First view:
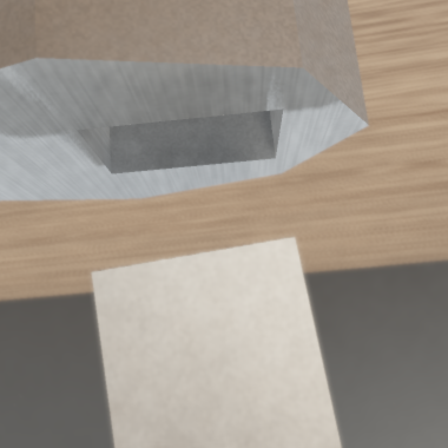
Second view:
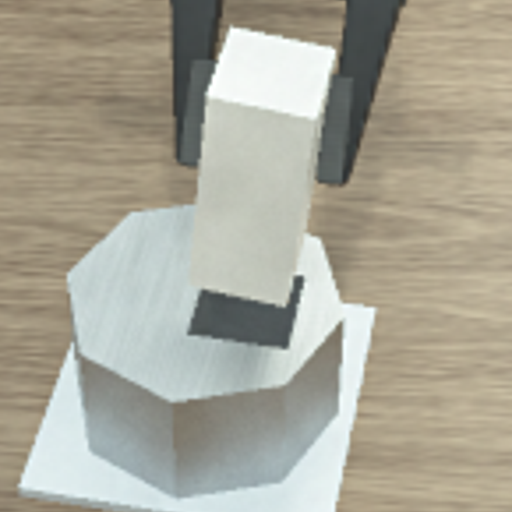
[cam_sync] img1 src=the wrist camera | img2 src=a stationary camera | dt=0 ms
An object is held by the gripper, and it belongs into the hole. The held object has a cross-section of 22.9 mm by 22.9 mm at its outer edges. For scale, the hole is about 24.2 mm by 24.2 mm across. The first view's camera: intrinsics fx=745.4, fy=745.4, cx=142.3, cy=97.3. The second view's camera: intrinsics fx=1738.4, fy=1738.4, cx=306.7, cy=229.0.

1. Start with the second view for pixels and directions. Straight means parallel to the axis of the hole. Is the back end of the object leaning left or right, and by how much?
Right, 4.9°
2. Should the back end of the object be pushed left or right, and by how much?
Left, 4.9°
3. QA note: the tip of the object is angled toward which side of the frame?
Left
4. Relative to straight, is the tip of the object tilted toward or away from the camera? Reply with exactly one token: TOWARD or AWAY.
AWAY
